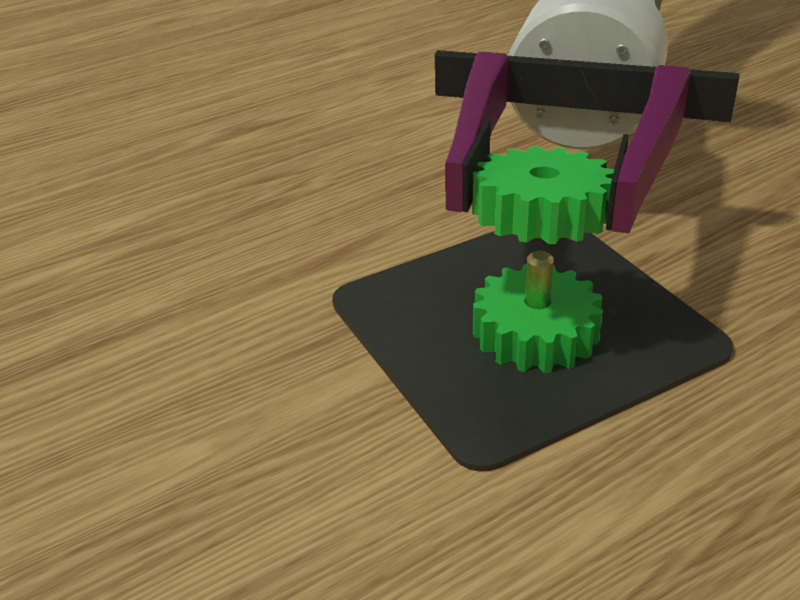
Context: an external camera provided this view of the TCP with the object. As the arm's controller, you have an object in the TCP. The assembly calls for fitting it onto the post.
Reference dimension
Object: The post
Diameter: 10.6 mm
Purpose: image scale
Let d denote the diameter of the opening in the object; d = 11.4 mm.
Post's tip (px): [540, 255]
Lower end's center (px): [541, 211]
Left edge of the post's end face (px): [532, 254]
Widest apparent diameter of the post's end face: 17 px
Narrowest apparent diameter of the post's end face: 10 px
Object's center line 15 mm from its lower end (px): [544, 175]
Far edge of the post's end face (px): [540, 250]
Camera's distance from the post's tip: 36.7 cm
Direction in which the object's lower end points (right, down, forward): [0.02, 0.86, 0.52]
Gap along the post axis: 22.0 mm
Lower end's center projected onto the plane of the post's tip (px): [538, 258]

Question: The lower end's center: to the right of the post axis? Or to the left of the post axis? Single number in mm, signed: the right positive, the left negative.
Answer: -0.6

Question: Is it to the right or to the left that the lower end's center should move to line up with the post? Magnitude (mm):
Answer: Right, 0.6 mm

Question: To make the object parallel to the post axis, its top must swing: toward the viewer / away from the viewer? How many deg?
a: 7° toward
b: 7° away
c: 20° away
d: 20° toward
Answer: a
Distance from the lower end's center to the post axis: 2.2 mm
